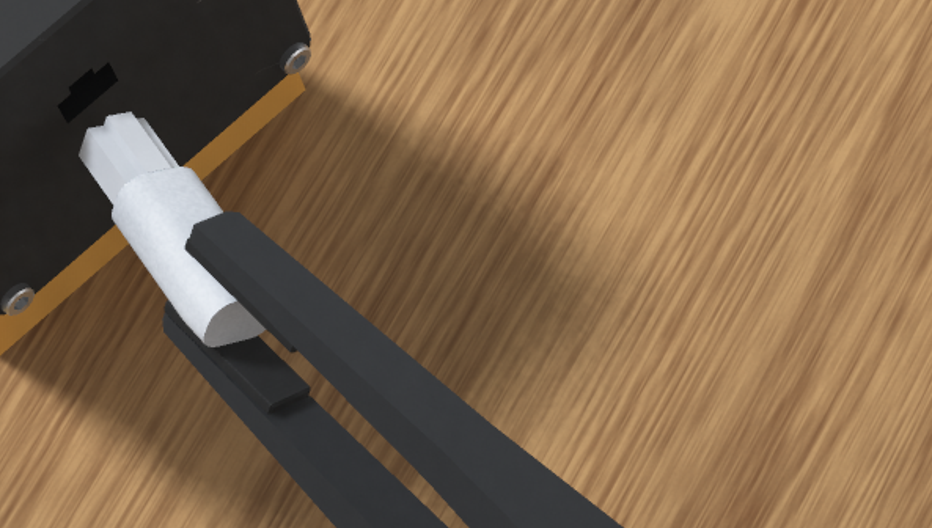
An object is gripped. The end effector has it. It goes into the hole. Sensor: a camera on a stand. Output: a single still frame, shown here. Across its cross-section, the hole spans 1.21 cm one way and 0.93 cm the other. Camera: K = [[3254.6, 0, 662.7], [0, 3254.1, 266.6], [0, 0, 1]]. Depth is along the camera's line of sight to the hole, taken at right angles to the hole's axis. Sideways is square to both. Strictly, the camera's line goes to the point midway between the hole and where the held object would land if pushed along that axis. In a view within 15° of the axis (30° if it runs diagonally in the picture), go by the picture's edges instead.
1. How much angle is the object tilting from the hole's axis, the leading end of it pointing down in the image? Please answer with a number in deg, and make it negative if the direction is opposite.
-8
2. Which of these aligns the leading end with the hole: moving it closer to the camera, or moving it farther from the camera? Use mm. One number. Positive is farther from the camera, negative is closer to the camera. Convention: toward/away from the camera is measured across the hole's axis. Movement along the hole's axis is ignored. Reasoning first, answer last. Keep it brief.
Leading end at (110,135), hole at (88,92)
Gap along the axis ≈ 10.1 mm
Pushed straight in, it lands at (74,100)
Its miss has a component of 3.9 px closer to the camera
Scale that way ≈ 2.89 px/mm
Offset = 3.9 / 2.89 = 1.3 mm
Final answer: +1.3
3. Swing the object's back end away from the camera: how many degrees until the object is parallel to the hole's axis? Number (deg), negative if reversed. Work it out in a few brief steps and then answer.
If it were straight, the object would be seen about 60° from end-on
It's seen about 55° from end-on
Its back end leans 60 - 55 = 5° closer to the camera, so its leading end points farther from the camera
Final answer: +5
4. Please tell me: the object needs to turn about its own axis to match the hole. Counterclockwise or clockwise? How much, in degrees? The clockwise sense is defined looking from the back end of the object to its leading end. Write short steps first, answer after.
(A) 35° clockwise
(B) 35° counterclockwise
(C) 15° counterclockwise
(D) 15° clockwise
Across its leading end, its midline runs from (82,141) to (138,130)
Matched to the hole, that would run from (82,153) to (138,117)
So it's rolled about 35° clockwise
Final answer: B
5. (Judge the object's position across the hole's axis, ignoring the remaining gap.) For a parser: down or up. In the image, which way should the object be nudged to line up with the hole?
up
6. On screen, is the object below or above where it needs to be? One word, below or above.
below
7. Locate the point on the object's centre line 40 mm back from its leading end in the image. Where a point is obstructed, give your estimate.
(223,293)
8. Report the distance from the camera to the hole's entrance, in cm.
59.0 cm
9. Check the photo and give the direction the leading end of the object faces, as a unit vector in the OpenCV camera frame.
[-0.56, -0.69, 0.46]
